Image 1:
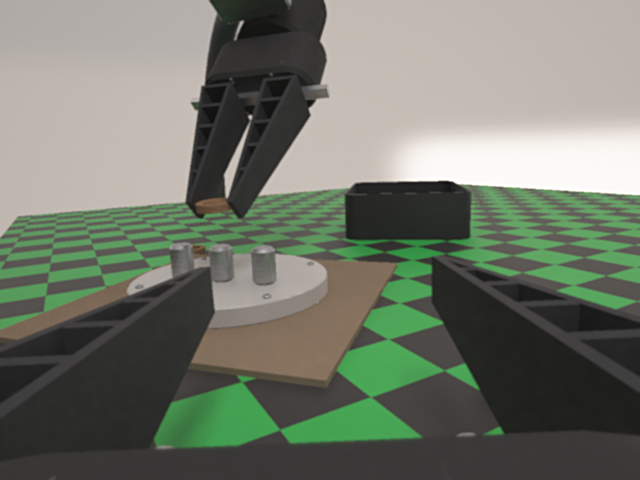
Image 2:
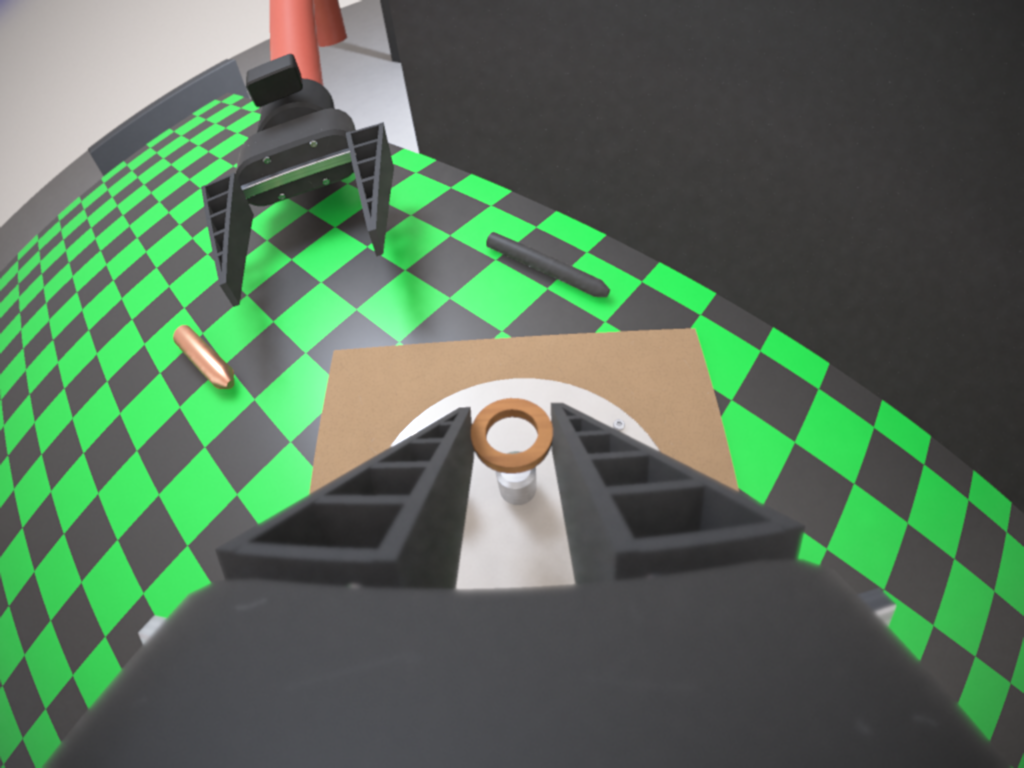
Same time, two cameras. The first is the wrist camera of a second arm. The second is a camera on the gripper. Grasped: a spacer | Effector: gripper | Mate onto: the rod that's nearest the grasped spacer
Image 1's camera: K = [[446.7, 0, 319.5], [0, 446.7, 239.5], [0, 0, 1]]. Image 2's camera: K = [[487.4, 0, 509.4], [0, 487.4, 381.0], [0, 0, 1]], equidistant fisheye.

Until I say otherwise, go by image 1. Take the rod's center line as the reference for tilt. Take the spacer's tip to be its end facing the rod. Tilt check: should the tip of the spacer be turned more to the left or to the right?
left
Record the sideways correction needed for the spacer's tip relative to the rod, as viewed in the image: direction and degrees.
Left, 4°
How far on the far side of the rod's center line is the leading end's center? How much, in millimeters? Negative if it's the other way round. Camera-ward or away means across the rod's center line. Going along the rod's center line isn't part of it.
0
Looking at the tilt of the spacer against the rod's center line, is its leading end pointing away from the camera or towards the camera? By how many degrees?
4° away
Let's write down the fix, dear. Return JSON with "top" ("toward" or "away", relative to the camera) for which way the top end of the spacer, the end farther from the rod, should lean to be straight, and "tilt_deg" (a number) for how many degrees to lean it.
{"top": "away", "tilt_deg": 4}
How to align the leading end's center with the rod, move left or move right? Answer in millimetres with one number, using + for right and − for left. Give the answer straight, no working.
0
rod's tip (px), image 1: (220, 245)
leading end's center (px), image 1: (217, 209)
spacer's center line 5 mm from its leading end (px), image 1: (216, 201)
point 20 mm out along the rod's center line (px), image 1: (217, 216)
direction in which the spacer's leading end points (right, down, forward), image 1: [0.08, 0.96, 0.28]
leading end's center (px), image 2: (512, 439)
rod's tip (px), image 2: (515, 467)
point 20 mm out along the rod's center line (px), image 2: (512, 445)
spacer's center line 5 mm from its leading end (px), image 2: (511, 431)
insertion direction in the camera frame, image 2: [0.06, 0.54, 0.84]
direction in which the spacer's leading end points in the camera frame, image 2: [0.04, 0.61, 0.79]
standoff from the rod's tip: 25 mm
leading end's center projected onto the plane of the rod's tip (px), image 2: (515, 467)
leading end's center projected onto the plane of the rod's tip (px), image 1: (220, 245)
